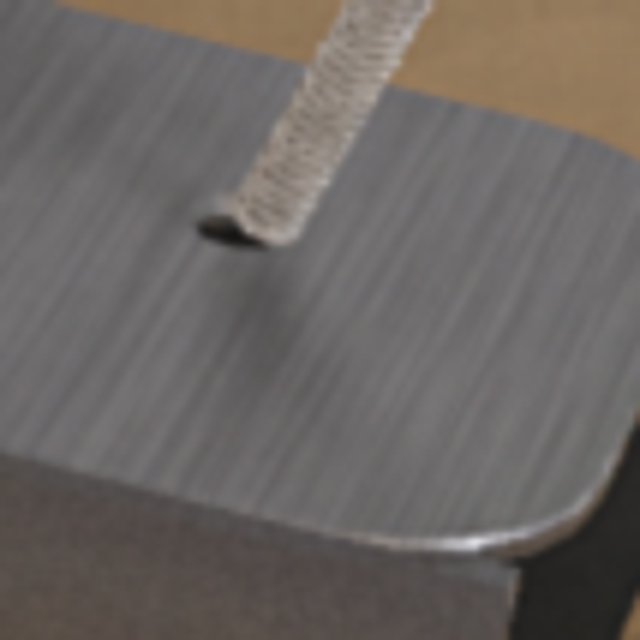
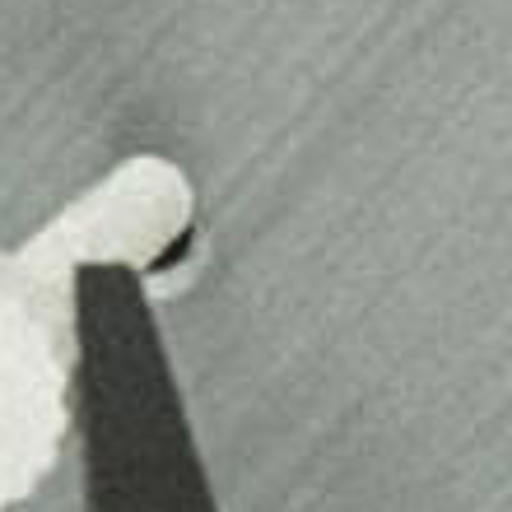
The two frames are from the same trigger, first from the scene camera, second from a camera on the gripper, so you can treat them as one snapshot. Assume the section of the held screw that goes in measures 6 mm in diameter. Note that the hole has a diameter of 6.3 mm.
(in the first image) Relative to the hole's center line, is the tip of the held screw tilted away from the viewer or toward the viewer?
Away

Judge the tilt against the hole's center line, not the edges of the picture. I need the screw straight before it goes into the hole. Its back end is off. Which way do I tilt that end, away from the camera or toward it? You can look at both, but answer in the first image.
Away from the camera.

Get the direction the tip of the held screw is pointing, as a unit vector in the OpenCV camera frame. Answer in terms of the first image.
[-0.43, 0.63, 0.64]

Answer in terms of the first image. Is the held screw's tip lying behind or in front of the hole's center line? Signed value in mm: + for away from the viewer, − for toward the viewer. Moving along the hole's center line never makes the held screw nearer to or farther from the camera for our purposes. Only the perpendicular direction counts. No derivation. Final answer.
-4.2

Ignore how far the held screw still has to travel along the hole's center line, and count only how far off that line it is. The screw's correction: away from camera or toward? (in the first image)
Away from the camera.

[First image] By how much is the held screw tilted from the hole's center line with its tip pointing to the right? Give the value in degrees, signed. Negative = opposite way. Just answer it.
-19

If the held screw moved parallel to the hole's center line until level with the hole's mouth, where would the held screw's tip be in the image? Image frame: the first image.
[258, 249]

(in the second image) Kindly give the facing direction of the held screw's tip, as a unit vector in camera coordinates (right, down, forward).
[0.34, -0.24, 0.91]

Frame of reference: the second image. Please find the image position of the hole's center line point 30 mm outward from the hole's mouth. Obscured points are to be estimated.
[142, 482]

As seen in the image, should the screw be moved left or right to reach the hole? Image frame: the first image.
Left

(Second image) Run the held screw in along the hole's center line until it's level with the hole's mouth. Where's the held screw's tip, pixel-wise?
[150, 181]

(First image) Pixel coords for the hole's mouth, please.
[237, 221]

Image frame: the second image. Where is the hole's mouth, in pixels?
[148, 242]

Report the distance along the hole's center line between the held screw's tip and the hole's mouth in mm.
2.5 mm

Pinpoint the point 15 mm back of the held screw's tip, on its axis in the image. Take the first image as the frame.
[346, 76]

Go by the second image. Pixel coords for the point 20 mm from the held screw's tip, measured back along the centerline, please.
[59, 282]

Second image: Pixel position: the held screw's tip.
[149, 198]

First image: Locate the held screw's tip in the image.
[262, 222]
